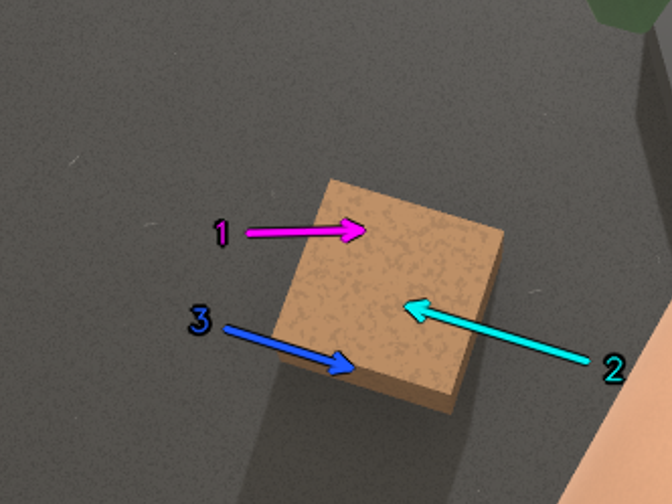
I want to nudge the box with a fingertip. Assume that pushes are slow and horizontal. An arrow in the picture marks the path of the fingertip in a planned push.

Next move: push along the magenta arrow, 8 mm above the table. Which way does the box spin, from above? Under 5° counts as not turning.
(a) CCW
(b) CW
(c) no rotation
b
